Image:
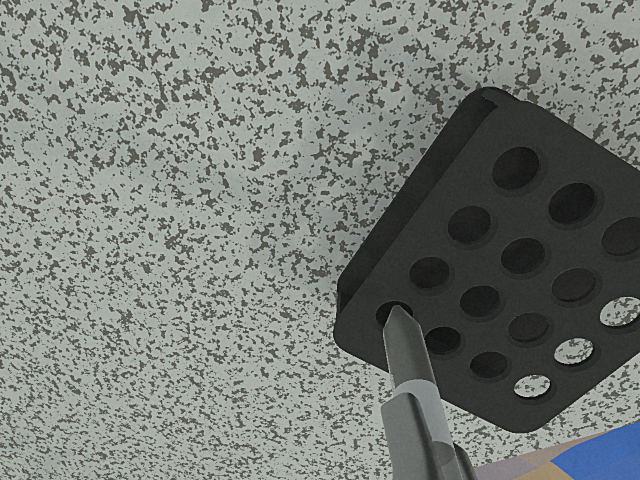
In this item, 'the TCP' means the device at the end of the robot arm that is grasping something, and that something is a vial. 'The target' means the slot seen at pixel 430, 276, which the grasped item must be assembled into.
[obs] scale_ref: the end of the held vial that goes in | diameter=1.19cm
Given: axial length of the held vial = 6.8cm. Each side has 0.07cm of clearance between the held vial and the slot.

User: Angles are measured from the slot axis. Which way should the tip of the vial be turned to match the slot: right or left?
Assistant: Right
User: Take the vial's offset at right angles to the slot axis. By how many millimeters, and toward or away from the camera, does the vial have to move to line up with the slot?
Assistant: 7 mm toward the camera.
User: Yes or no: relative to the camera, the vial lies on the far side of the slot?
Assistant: Yes
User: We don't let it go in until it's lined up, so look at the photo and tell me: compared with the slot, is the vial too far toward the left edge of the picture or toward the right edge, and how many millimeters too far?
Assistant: Toward the left edge, 13 mm
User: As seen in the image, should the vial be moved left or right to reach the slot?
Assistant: Right
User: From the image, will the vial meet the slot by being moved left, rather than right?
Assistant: No
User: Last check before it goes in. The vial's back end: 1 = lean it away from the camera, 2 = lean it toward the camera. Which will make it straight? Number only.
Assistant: 2
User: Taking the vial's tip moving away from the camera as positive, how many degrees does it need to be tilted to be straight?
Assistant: 7°
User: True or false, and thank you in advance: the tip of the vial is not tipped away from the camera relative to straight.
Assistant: True
